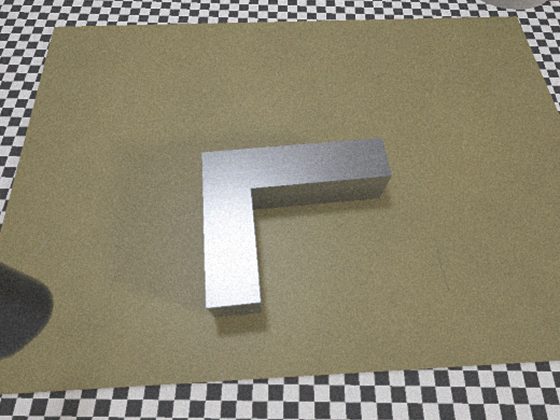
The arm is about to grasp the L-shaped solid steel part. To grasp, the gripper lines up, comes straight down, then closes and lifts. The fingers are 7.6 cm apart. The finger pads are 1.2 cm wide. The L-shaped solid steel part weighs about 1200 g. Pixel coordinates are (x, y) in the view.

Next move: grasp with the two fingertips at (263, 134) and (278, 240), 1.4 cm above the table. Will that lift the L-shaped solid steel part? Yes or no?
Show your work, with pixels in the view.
Way in: clear.
The fingers overlap it by 1.6 cm from their tips.
Width at the pads: 2.7 cm
Once gripped, the pads press on it head-on.
Weight: about 1200 g
Center of mass: (273, 203), 1.7 cm horizontally from the middle of where it's gripped
The pads can hold that.
Answer: Yes
